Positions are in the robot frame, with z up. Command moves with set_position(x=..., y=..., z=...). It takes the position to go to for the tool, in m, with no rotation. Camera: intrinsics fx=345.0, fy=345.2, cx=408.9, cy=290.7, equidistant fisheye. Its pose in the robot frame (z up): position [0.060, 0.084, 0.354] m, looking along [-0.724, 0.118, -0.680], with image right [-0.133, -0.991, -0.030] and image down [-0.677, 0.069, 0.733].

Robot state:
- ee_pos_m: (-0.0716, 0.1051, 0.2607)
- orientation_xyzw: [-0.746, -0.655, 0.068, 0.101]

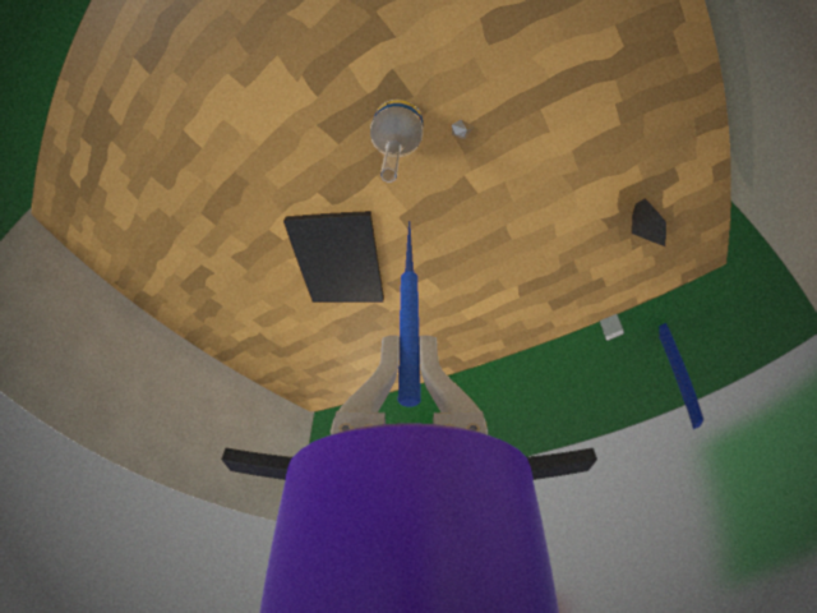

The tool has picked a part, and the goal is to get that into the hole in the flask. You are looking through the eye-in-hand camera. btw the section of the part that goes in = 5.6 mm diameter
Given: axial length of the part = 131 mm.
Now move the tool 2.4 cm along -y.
set_position(x=-0.0716, y=0.0811, z=0.2607)
